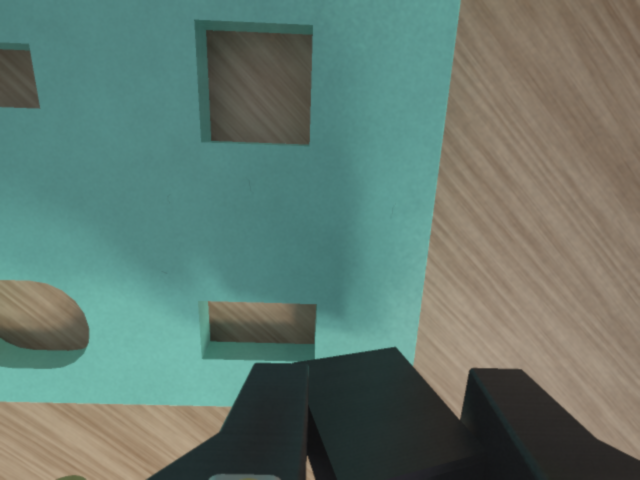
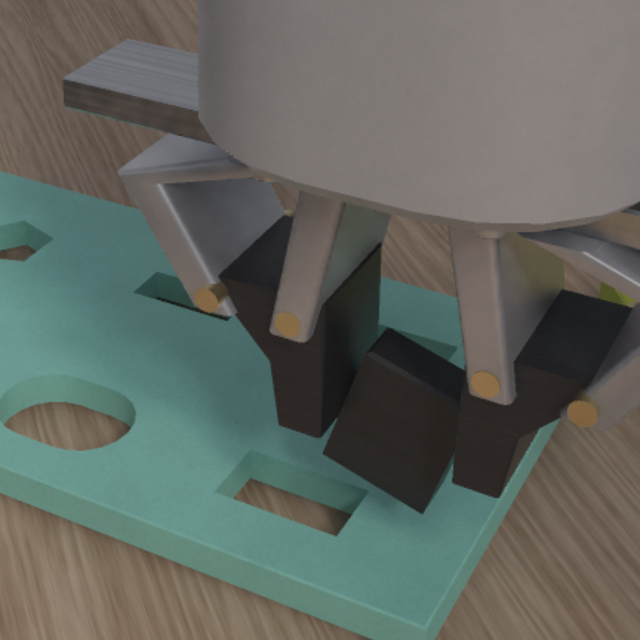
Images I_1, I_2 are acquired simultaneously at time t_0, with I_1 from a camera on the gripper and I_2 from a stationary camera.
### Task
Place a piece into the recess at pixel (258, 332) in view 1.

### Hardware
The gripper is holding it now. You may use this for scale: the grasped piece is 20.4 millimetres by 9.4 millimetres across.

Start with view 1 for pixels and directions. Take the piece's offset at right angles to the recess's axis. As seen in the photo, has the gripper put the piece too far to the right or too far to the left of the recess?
It has put it too far to the right.

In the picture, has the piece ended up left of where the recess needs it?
No

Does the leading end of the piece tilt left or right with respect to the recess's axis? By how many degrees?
Left, 17 degrees

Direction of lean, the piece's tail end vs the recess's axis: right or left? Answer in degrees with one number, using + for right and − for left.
17
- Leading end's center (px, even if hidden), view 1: [343, 373]
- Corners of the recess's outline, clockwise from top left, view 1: [197, 300], [316, 304], [314, 361], [201, 359]
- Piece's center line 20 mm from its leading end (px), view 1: [394, 462]
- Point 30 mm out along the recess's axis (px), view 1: [226, 444]
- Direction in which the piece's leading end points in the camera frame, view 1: [-0.30, -0.29, 0.91]
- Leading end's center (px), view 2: [381, 471]
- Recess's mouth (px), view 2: [291, 491]
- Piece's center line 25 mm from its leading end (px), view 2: [427, 372]
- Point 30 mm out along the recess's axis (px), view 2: [295, 360]
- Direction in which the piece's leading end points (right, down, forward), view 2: [-0.26, 0.77, 0.58]
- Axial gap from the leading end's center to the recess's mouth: 12.5 mm
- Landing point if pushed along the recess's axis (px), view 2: [377, 525]
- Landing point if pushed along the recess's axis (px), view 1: [339, 337]

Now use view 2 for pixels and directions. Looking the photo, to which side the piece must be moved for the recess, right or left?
Left

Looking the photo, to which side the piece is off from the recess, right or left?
Right

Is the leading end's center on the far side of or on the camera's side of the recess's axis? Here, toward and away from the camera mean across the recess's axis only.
Camera's side

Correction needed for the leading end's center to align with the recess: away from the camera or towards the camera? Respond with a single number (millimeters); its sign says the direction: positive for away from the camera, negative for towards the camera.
7.9

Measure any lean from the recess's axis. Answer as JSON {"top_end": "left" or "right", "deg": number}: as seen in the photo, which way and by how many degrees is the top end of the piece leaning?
{"top_end": "right", "deg": 15}

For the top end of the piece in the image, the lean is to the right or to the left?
right
